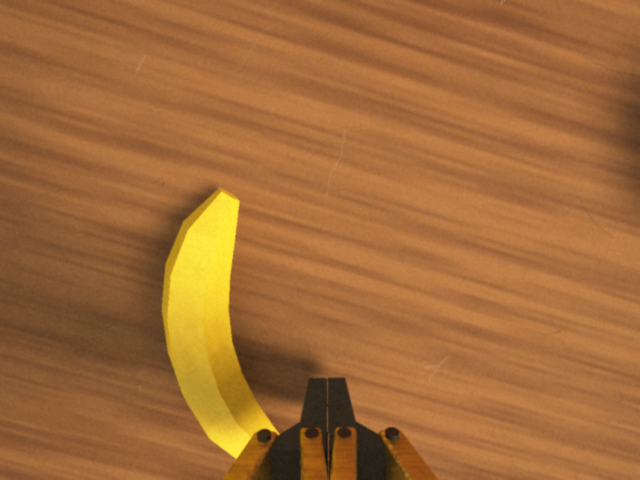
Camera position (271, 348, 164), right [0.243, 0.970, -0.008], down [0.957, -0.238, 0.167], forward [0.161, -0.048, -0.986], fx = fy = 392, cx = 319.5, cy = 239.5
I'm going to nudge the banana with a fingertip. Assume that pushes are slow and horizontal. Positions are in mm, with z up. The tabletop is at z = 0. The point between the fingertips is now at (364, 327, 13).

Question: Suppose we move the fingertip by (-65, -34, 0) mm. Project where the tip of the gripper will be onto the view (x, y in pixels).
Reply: (204, 275)

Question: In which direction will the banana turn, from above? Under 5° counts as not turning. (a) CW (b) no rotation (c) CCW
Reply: c
